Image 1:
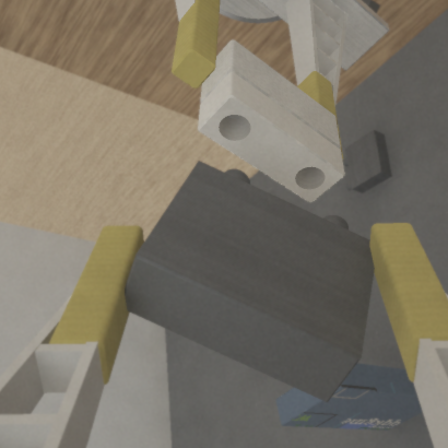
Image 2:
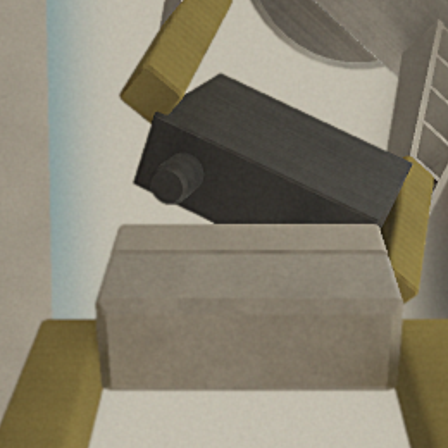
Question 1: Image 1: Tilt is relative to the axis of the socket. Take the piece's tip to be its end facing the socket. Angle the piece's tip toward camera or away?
toward
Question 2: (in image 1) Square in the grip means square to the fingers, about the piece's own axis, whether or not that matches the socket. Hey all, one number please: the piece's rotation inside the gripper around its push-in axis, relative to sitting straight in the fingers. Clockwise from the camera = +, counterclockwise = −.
21°
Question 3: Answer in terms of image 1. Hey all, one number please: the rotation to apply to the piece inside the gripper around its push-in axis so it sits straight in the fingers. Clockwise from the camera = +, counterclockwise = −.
-21°
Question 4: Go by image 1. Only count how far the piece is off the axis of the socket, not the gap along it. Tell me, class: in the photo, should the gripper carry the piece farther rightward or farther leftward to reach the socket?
It should carry it farther leftward.
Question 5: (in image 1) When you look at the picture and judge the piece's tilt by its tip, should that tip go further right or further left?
The tip should go further left.
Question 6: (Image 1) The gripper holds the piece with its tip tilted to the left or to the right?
The tip is tilted to the right.
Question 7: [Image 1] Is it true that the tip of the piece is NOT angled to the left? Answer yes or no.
yes
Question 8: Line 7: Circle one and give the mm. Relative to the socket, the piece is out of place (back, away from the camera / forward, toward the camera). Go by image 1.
Back, away from the camera, 1.0 mm
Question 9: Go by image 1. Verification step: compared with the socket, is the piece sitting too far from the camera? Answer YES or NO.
YES
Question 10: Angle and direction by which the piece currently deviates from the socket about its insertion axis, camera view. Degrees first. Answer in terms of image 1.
20° counterclockwise
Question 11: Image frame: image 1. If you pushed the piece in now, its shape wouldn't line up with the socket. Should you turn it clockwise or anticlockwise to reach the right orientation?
Turn it clockwise.
